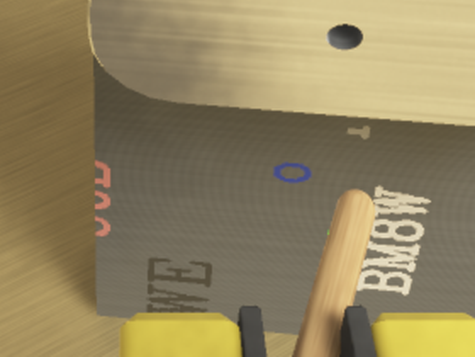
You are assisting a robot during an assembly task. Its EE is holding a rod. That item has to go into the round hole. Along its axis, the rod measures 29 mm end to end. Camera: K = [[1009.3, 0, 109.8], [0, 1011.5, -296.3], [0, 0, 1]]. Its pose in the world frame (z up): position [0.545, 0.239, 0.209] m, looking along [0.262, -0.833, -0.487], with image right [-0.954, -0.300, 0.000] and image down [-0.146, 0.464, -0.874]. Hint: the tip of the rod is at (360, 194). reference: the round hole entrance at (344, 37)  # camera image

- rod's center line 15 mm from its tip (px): (326, 316)
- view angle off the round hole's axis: 47.2°
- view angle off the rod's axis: 53.6°
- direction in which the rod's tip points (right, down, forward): [0.42, -0.45, 0.79]
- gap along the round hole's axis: 20.6 mm
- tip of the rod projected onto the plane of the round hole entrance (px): (341, 53)
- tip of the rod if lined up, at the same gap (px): (364, 177)
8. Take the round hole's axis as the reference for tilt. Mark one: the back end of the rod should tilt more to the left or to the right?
right
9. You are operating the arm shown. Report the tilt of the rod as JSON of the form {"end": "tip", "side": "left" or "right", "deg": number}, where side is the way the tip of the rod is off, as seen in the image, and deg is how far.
{"end": "tip", "side": "right", "deg": 19.3}
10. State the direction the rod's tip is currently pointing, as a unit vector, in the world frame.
[-0.13, -0.99, 0.01]
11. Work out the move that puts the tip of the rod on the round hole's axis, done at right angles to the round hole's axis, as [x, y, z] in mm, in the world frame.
[-0.1, 0.0, 3.1]
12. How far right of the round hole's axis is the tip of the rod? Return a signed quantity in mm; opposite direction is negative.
-0.7
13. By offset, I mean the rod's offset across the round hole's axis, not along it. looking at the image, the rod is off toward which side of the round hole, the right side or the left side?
the left side
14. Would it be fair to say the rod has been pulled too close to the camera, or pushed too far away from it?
pushed
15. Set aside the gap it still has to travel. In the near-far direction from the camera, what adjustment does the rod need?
Move it nearer the camera.
